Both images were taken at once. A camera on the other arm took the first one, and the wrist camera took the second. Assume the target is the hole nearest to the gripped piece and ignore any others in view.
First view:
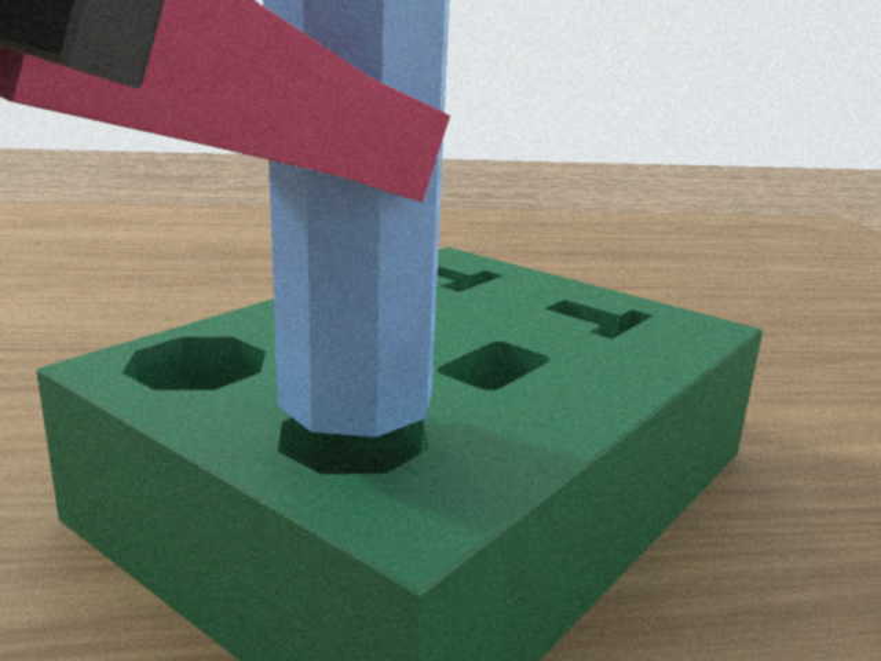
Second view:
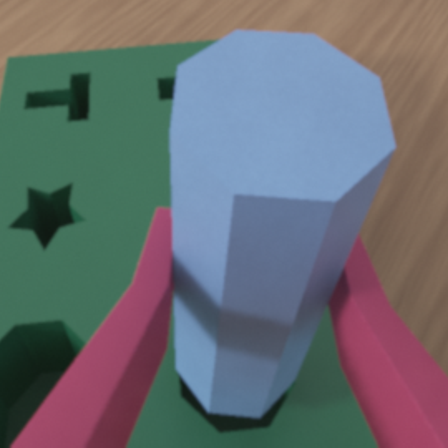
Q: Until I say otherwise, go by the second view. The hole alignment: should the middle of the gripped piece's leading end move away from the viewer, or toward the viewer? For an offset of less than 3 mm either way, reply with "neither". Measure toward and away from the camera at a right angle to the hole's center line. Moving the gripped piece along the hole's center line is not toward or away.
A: neither
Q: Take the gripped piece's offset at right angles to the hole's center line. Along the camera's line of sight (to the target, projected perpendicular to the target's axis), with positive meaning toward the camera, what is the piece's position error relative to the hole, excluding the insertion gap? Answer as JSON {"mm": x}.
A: {"mm": -1}
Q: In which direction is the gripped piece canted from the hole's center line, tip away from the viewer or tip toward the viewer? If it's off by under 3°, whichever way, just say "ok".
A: ok
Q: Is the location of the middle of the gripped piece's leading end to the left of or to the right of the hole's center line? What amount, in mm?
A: 0 mm
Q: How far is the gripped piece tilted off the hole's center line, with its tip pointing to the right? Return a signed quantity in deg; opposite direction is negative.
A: -1
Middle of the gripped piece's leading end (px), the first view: (357, 397)
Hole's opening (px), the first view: (353, 435)
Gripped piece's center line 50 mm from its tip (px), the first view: (358, 167)
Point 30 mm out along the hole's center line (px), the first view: (354, 307)
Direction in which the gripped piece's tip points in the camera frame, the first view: [-0.05, 0.92, 0.39]
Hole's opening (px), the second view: (234, 363)
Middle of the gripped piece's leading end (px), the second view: (235, 348)
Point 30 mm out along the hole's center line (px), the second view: (239, 320)
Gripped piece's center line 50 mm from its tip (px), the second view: (249, 266)
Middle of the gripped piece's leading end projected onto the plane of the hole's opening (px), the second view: (233, 359)
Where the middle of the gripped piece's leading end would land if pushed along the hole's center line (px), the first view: (356, 433)
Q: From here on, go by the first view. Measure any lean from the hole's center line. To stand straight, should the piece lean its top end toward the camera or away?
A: away
